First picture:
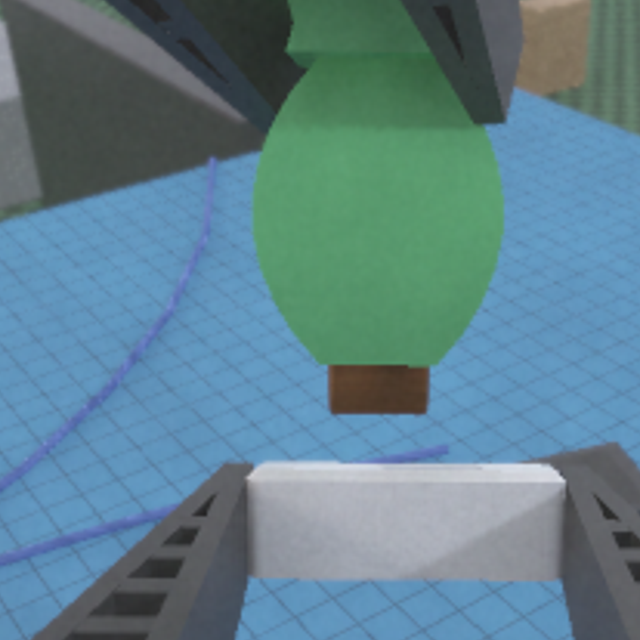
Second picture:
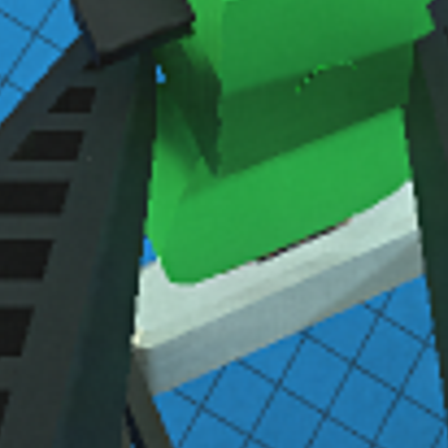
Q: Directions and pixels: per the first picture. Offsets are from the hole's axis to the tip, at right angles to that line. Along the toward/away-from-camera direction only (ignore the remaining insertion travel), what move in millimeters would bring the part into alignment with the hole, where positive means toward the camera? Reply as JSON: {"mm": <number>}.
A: {"mm": -4.2}

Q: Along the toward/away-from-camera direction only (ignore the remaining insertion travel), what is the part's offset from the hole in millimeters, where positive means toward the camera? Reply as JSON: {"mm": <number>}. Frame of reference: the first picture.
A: {"mm": 4.2}

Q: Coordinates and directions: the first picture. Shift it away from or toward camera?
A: Away

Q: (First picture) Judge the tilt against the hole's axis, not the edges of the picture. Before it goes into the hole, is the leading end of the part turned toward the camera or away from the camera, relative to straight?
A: away

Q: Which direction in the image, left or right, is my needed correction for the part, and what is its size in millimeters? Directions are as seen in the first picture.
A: Right, 7.6 mm

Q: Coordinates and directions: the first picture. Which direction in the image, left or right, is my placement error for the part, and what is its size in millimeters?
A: Left, 7.6 mm
